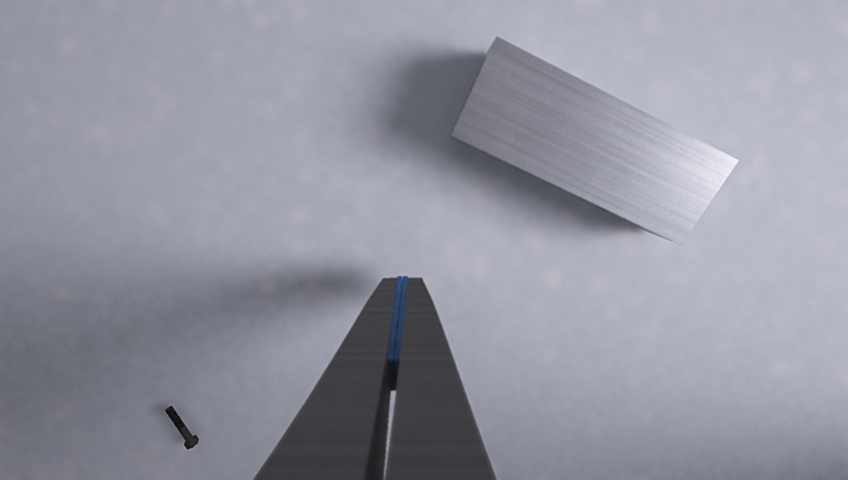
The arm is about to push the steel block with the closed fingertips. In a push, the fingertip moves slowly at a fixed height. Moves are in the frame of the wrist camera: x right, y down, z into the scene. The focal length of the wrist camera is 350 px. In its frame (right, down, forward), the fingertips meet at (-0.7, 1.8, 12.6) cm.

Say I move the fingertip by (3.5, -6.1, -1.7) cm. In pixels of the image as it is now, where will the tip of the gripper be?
(512, 100)

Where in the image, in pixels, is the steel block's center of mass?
(582, 147)

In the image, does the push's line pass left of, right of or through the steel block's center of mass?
Left of it

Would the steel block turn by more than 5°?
Yes

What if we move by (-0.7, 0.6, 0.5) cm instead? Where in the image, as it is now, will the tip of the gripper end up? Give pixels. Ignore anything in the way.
(386, 305)

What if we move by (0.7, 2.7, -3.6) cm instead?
(421, 414)
